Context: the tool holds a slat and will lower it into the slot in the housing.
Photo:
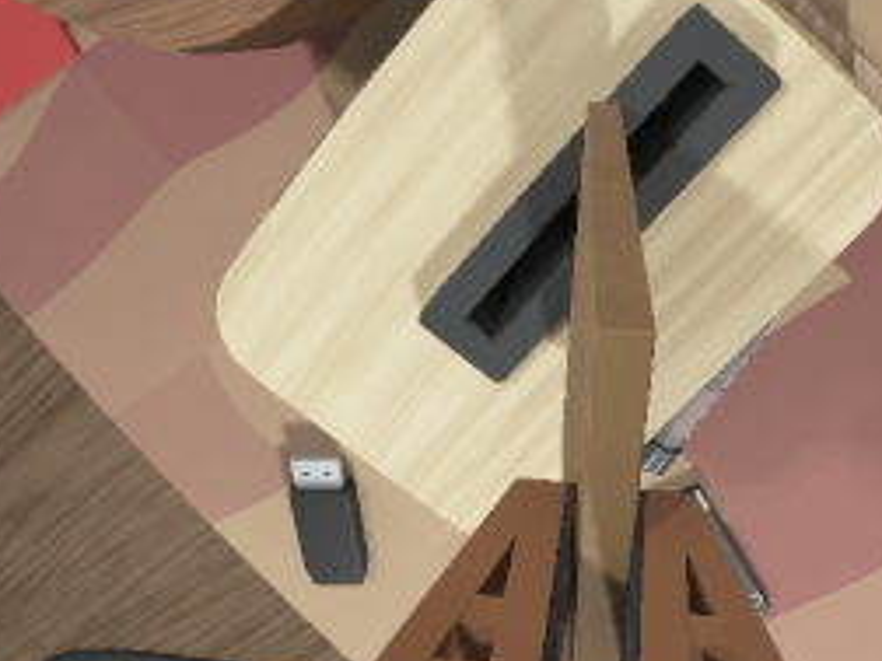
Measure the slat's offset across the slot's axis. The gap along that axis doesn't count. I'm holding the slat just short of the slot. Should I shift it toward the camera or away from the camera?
I should shift it toward the camera.
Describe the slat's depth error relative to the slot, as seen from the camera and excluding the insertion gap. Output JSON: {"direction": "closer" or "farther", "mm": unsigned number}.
{"direction": "farther", "mm": 9}
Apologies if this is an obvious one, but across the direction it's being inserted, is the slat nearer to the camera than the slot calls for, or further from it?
further
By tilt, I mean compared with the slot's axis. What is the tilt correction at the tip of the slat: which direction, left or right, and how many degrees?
Right, 4°
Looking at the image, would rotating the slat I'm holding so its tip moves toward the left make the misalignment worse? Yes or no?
Yes
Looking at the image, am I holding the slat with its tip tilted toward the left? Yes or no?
Yes
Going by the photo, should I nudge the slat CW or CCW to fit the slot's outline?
Nudge it 36° CW.
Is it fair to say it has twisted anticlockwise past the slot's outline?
Yes
